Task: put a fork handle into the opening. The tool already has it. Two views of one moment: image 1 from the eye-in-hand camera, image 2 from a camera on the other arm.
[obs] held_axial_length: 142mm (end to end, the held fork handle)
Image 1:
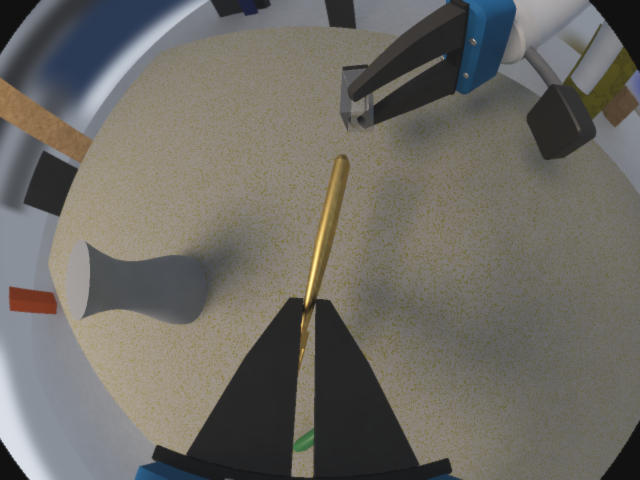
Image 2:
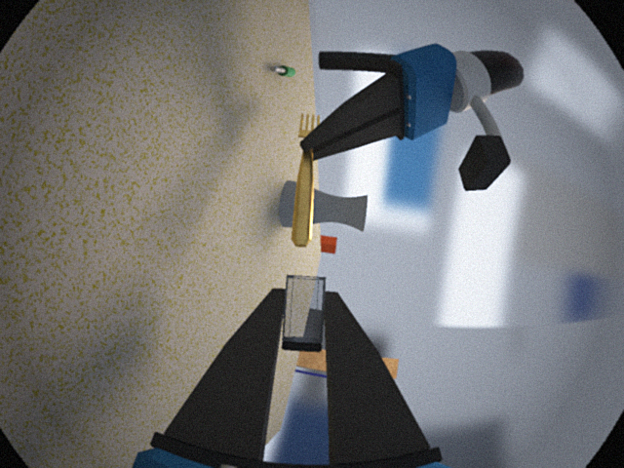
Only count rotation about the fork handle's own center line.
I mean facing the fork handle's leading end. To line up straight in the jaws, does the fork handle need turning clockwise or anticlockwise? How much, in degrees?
Anticlockwise, 24.2 degrees
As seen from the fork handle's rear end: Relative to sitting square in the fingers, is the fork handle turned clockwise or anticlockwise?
Anticlockwise
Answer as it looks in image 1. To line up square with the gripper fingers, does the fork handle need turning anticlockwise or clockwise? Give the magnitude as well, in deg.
Clockwise, 24.2 degrees
